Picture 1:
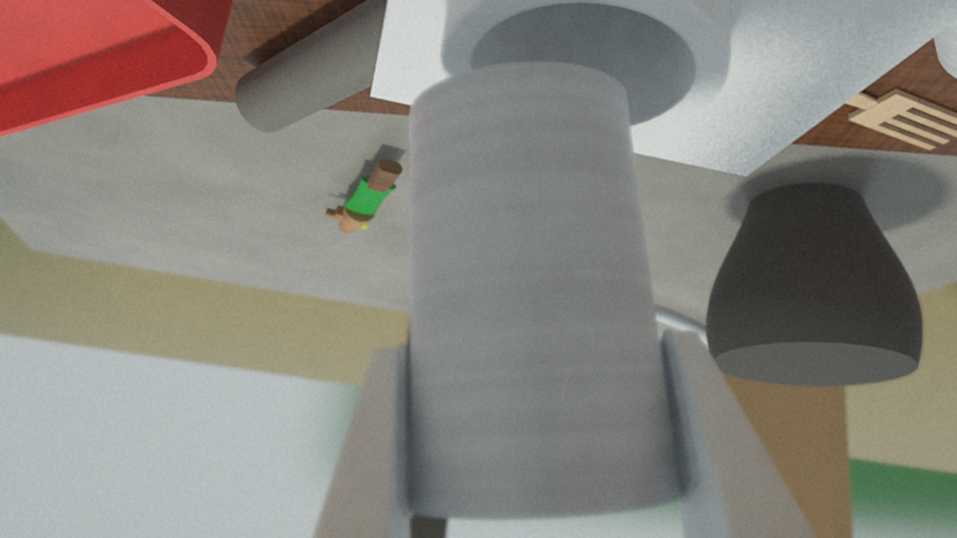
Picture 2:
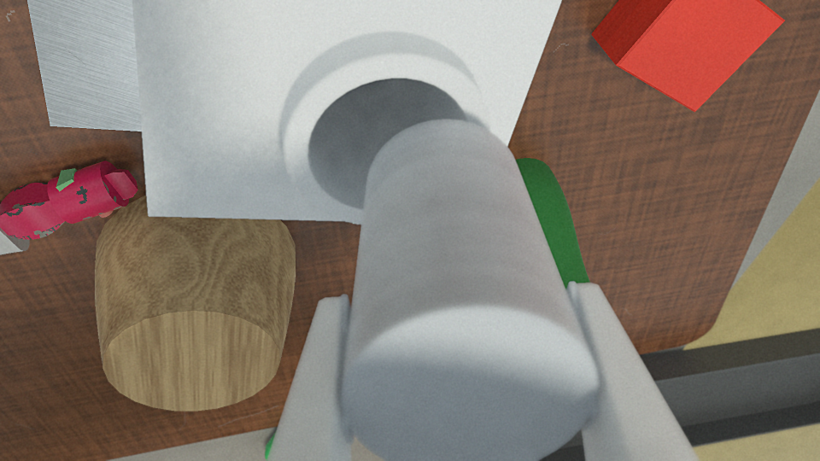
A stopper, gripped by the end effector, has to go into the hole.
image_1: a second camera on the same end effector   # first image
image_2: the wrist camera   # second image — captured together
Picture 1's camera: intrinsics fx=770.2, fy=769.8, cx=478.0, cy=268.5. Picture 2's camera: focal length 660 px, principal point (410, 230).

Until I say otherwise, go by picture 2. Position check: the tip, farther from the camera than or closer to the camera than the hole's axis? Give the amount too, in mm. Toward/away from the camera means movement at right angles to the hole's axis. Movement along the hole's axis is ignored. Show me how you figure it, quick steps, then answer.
Picture 2: tip at (443, 188), hole at (390, 149)
Picture 1: tip at (517, 110), hole at (580, 75)
Let g be the gap along the axis, d the offset away from picture 2's camera, and s the offset to the right in picture 2
s ≈ 6.7 mm
In picture 2 it looks 8.7 mm out along the axis: 0.62 g + 0.78 d - 0.04 s = 8.7
In picture 1 it looks 4.4 mm out along the axis: 0.83 g - 0.55 d + 0.08 s = 4.4
Solving: g = 8.0 mm, d = 5.1 mm
Answer: farther, 5.1 mm

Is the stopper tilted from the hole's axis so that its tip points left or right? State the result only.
right

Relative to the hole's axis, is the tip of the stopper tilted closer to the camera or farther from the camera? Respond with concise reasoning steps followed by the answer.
If it were straight, the stopper would be seen about 43° from end-on
It's seen about 33° from end-on
Its tail end leans 43 - 33 = 10° closer to the camera, so its tip points farther from the camera
Answer: farther
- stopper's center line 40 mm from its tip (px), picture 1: (540, 449)
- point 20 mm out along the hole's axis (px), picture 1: (570, 218)
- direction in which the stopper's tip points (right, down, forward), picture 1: [-0.06, -0.98, 0.18]
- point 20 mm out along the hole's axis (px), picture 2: (412, 229)
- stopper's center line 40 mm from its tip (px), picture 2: (465, 365)
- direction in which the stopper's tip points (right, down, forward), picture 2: [-0.03, -0.59, 0.81]
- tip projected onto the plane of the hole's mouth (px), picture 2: (433, 160)
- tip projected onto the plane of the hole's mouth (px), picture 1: (523, 54)
